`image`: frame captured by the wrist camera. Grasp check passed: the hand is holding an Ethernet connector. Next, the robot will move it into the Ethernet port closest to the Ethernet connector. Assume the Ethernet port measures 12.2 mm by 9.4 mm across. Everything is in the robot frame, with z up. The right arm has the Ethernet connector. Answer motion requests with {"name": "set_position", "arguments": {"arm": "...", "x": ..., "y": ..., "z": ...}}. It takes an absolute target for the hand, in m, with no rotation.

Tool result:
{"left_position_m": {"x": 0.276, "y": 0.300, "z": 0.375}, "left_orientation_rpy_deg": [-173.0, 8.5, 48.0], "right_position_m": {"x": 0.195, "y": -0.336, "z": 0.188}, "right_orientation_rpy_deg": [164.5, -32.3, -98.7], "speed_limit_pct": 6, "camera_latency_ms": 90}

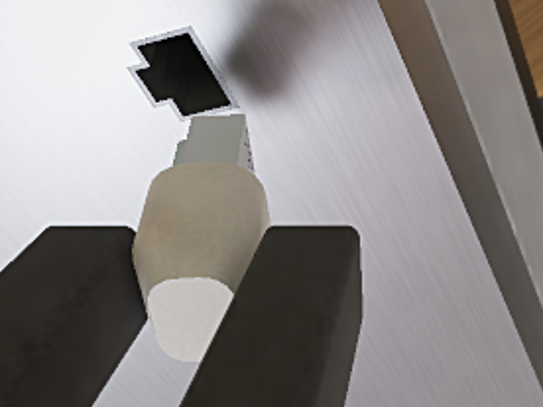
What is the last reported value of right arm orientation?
[164.5, -32.3, -98.7]
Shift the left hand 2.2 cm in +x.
{"name": "set_position", "arguments": {"arm": "left", "x": 0.298, "y": 0.300, "z": 0.375}}
